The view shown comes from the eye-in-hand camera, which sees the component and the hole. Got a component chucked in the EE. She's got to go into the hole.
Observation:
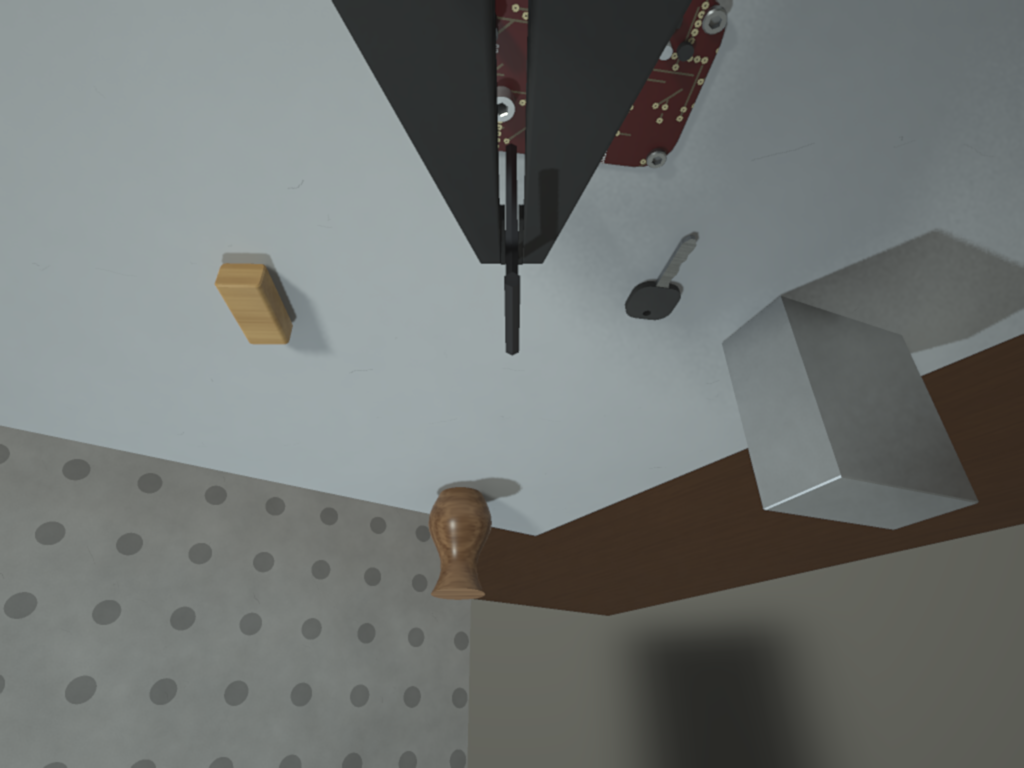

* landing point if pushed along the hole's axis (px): (510, 106)

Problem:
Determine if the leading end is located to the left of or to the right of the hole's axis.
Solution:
right

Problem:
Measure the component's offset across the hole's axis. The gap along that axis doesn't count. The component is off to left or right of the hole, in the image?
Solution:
Right

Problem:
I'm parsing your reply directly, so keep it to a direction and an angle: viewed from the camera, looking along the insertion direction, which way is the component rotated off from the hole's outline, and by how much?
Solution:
counterclockwise 8.4°
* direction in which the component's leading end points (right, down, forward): [0.00, -0.88, 0.47]

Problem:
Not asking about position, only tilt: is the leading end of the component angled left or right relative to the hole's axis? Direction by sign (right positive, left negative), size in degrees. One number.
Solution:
0.6
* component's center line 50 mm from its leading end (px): (511, 283)
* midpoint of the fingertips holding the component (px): (511, 257)
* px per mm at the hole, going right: 3.2
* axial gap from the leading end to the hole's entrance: 21 mm

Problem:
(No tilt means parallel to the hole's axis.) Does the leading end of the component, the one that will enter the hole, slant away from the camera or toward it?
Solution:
toward

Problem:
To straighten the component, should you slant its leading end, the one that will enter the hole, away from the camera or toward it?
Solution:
away
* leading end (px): (511, 148)
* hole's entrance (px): (501, 109)

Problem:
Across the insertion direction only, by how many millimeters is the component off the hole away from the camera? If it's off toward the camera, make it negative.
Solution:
-1 mm
